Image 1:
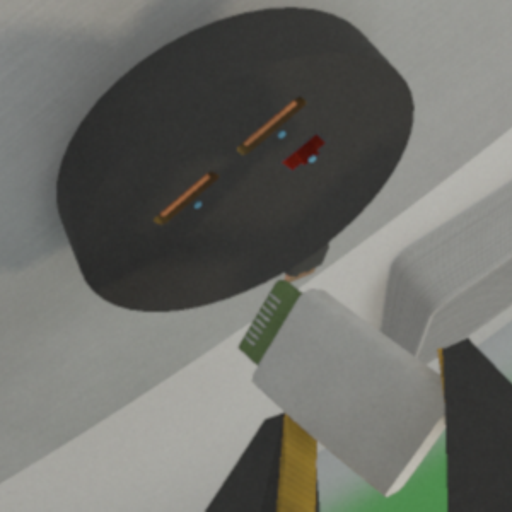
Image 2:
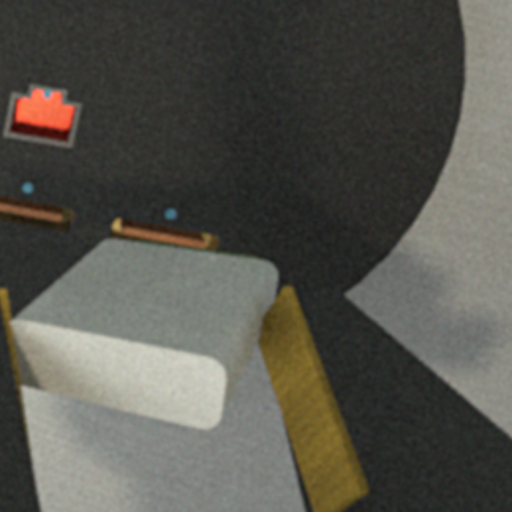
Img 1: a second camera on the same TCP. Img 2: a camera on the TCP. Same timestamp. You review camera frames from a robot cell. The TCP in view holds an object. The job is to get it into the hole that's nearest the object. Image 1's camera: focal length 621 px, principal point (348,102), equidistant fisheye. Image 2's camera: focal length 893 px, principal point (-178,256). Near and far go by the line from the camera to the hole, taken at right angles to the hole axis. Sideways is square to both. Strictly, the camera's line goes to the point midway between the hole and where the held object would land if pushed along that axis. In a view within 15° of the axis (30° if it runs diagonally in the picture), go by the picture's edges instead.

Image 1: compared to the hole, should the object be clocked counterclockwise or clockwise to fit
clockwise
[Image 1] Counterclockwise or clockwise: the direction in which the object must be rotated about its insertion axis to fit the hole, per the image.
clockwise
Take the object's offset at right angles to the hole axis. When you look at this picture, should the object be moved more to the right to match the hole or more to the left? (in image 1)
left
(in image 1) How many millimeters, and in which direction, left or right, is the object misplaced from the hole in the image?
2 mm, right
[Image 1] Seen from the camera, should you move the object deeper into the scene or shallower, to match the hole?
Shallower
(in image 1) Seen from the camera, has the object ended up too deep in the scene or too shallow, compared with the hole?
Too deep
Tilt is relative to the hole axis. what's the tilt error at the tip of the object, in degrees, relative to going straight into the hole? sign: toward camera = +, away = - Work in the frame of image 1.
-11°
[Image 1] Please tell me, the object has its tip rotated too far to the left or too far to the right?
Too far to the left.
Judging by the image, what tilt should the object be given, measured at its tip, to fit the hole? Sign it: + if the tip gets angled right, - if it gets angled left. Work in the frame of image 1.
15°
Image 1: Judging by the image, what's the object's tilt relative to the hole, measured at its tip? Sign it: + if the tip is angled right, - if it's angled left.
-15°
